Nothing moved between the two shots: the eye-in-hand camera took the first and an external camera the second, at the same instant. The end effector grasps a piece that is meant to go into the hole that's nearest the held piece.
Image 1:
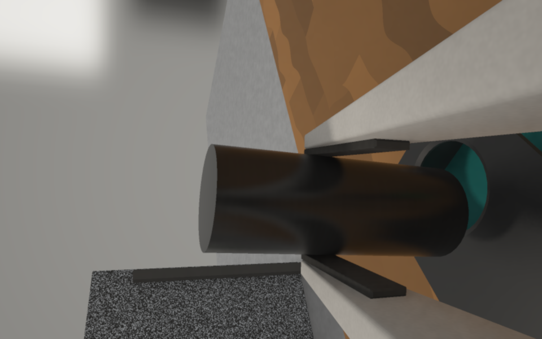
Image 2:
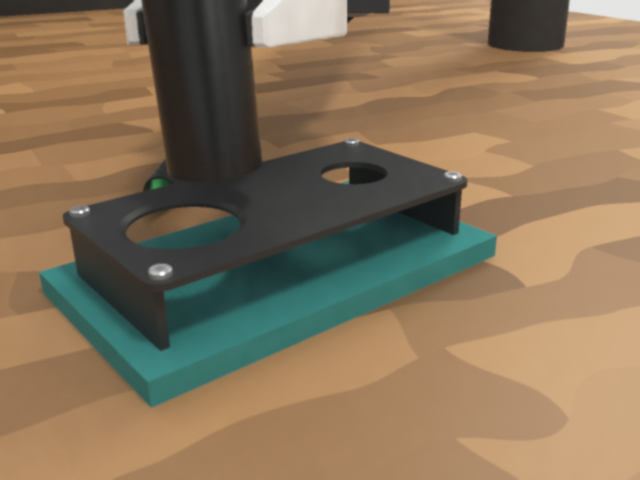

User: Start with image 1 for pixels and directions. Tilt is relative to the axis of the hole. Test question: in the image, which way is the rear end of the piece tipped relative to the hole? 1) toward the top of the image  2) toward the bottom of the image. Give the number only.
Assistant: 1

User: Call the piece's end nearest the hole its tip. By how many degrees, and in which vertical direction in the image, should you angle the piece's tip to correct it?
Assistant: 3° up

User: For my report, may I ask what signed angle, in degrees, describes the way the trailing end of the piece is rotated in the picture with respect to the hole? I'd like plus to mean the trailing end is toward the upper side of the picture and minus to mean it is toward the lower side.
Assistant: +3°

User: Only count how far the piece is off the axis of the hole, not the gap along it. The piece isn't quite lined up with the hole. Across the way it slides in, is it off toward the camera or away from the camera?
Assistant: toward

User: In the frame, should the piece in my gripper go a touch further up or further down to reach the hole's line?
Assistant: up
